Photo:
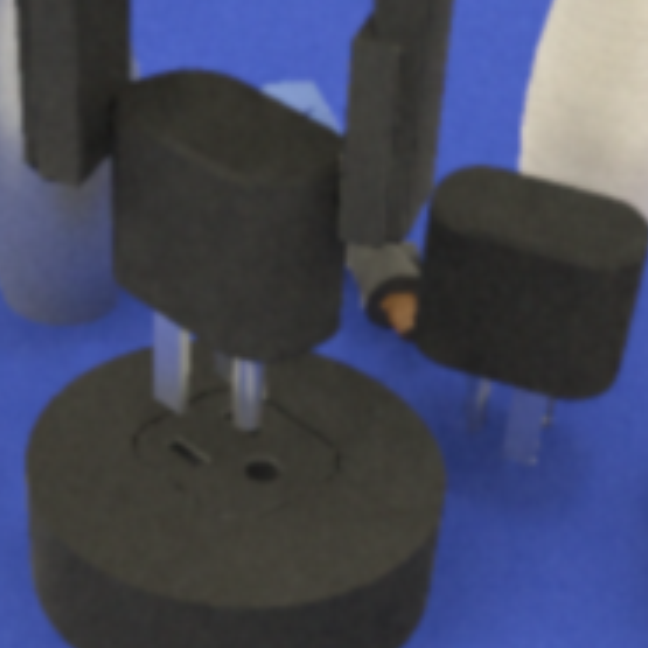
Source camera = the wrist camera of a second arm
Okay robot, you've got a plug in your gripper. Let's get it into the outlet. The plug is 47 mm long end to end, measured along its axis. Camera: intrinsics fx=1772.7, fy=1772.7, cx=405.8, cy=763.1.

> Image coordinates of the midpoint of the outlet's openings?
(237, 451)
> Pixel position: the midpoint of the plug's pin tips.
(222, 407)
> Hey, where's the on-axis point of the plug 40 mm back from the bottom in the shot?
(229, 169)
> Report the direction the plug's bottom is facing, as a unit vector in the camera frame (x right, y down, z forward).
[-0.10, 0.72, 0.69]
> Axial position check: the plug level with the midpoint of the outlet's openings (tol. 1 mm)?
no
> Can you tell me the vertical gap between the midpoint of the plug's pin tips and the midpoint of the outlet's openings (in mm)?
8.1 mm
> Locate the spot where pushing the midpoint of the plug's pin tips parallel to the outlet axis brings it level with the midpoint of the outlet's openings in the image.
(221, 447)
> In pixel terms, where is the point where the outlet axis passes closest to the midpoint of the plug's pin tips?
(239, 411)
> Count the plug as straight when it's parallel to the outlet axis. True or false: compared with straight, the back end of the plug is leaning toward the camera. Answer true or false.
false
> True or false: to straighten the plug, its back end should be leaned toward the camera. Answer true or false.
true
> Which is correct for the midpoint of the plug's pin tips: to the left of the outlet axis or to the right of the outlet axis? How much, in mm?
left, 2.6 mm
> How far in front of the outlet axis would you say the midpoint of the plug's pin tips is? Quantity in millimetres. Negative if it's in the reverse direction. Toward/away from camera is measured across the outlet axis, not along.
-0.6
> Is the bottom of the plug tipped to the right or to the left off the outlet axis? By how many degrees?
right, 1 deg
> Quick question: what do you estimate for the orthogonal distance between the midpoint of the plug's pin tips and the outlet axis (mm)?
2.7 mm
